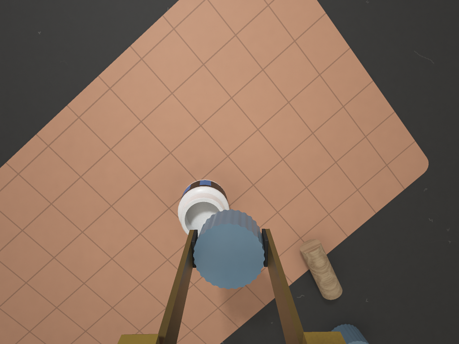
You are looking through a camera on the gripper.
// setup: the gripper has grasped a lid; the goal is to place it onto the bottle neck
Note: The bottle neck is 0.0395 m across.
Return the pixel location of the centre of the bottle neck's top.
(203, 219)

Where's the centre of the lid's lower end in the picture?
(230, 238)

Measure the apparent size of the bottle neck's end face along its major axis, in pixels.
44 px

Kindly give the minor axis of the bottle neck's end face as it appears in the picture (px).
41 px

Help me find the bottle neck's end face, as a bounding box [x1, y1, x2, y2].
[181, 198, 225, 240]

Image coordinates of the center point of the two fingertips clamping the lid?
(229, 241)

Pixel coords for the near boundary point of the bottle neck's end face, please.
(201, 198)

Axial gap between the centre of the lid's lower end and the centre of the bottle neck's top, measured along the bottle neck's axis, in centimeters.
3.94 cm

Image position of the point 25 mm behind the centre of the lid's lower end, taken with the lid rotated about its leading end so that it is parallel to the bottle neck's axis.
(234, 255)

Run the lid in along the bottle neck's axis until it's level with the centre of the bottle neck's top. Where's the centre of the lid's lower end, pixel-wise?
(227, 219)

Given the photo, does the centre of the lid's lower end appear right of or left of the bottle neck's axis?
right

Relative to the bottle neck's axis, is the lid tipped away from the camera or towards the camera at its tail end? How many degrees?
away, 1 degree

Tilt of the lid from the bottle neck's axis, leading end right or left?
right

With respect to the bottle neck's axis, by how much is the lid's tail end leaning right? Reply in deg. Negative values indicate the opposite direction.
-8

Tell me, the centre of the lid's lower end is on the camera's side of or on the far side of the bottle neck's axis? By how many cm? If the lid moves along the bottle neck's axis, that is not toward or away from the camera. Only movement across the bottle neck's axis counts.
far side, 0.17 cm

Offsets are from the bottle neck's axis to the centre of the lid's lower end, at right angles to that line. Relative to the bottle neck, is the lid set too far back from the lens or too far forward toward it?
Too far back from the lens, 1.7 mm.

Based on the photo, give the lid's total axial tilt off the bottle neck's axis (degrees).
8 degrees
